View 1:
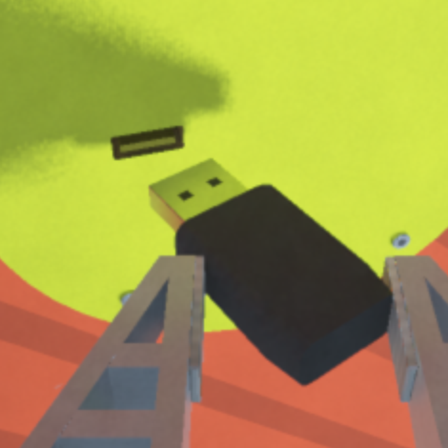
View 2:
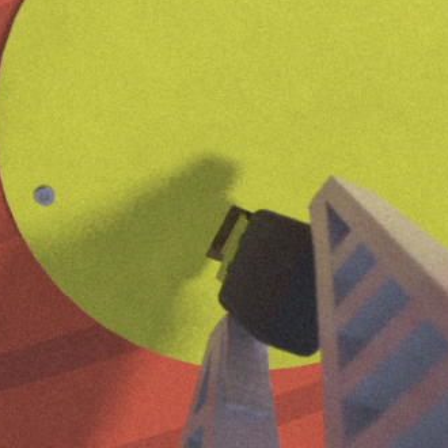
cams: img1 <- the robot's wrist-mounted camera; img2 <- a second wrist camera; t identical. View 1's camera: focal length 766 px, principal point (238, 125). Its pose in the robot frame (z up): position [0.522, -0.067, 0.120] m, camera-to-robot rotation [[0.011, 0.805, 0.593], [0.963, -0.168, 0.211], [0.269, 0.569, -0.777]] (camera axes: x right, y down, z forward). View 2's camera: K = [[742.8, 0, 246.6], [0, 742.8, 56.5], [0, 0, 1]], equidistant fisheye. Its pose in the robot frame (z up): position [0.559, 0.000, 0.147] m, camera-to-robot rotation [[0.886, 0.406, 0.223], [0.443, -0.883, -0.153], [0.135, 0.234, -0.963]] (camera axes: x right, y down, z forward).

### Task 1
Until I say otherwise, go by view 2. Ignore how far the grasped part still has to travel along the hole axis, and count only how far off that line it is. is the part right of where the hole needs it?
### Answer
yes
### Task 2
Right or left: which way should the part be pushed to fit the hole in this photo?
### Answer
It should be pushed to the left.
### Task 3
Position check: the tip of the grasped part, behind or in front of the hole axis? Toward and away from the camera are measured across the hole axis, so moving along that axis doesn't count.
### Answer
In front
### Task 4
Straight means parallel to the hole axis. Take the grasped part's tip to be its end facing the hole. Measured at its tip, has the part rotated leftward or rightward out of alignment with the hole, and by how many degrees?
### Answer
Leftward, 11°
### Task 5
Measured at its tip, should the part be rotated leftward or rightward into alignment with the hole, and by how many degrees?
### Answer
Rightward, 11°
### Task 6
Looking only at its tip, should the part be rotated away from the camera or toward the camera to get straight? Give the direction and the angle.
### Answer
Toward the camera, 17°
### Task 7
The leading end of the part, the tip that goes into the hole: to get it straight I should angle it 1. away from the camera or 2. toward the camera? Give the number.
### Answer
2
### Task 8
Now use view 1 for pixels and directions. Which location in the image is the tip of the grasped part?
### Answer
(181, 181)
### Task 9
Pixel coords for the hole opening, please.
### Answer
(148, 142)
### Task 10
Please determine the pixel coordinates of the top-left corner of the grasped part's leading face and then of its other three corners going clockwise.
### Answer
(147, 184), (211, 156), (212, 178), (149, 207)
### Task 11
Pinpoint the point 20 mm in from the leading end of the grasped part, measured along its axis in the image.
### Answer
(256, 252)
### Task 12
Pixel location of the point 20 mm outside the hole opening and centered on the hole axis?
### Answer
(171, 219)
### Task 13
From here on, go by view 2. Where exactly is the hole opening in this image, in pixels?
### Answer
(229, 235)
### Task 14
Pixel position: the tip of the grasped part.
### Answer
(238, 252)
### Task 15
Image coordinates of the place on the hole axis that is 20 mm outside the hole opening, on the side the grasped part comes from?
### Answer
(242, 286)
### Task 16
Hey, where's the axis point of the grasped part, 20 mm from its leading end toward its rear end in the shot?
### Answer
(270, 271)
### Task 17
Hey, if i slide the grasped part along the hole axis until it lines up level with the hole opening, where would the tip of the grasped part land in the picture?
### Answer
(230, 220)
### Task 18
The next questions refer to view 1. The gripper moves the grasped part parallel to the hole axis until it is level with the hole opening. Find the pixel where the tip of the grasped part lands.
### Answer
(164, 133)
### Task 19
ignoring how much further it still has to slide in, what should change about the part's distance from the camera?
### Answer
make it farther
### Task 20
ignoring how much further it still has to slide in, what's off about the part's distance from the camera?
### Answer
it's too close
